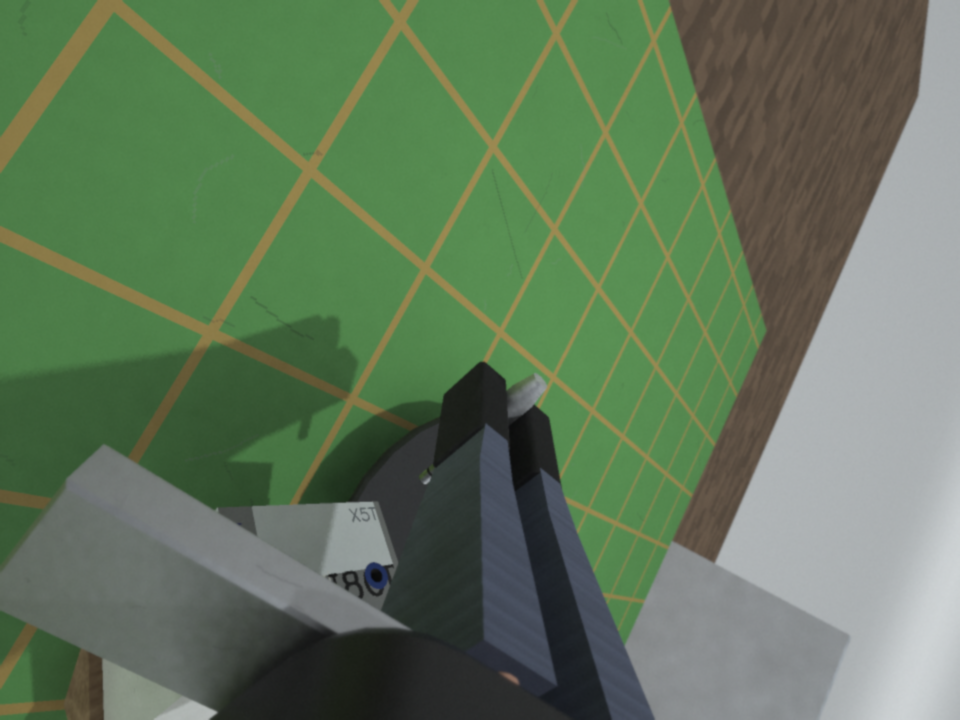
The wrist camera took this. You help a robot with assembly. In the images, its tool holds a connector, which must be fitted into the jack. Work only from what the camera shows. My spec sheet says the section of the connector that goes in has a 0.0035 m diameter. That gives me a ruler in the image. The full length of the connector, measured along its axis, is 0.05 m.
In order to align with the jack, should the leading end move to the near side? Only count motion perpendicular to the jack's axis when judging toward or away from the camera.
yes

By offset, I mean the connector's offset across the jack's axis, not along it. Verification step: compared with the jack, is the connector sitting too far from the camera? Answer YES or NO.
YES

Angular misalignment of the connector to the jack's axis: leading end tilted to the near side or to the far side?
near side
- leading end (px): (422, 480)
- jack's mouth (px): (376, 575)
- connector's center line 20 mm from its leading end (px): (466, 442)
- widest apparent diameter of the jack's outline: 15 px
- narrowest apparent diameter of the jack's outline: 11 px
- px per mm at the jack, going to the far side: 2.9
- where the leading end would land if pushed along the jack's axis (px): (399, 499)
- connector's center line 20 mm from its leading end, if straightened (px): (464, 444)
